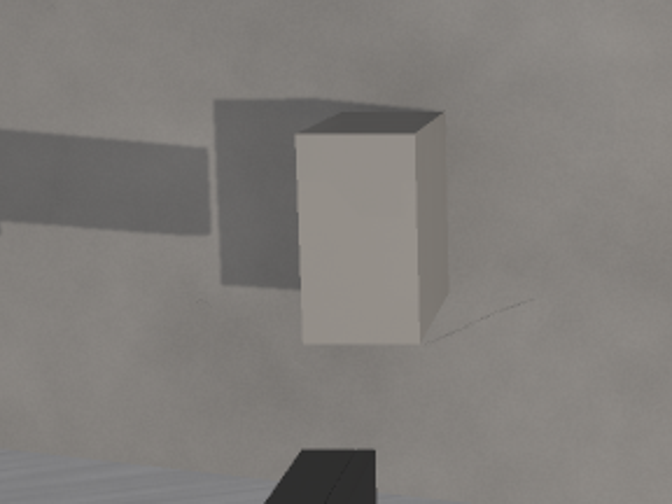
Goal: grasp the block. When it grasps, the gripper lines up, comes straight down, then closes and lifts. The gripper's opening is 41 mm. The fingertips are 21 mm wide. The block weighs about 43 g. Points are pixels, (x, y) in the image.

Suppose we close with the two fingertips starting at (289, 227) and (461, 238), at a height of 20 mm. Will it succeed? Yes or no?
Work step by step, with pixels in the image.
Way in: clear.
The fingers overlap it by 18 mm from their tips.
Width at the pads: 27 mm
Once gripped, the pads press on it head-on.
Weight: about 43 g
Center of mass: (378, 220), 3 mm horizontally from the middle of where it's gripped
The pads can hold that.
Answer: Yes
